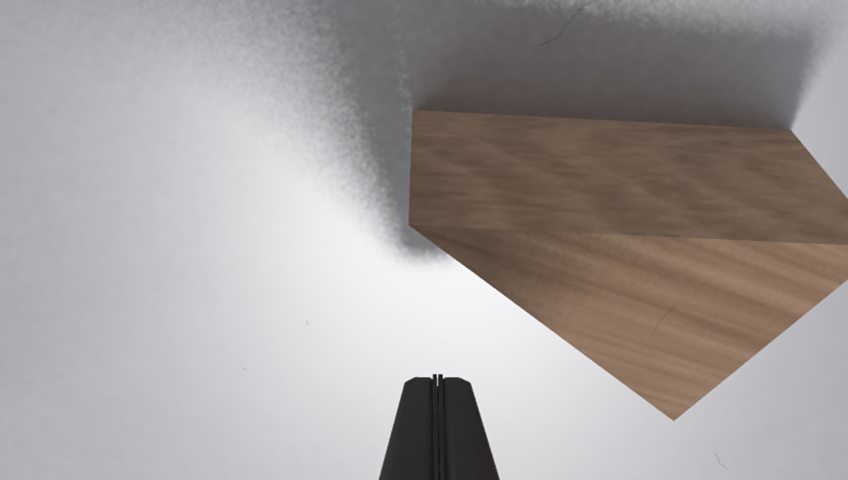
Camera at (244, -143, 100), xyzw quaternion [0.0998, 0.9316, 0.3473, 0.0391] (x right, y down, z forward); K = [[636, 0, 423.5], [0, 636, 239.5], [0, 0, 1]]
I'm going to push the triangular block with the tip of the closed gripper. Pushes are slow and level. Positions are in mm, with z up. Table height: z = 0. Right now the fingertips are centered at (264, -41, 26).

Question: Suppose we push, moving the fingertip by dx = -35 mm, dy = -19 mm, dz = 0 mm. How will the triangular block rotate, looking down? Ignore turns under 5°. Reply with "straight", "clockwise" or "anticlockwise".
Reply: straight

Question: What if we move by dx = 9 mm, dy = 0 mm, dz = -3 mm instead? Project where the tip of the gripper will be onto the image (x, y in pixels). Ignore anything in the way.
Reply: (395, 384)

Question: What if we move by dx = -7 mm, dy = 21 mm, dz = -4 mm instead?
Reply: (488, 426)
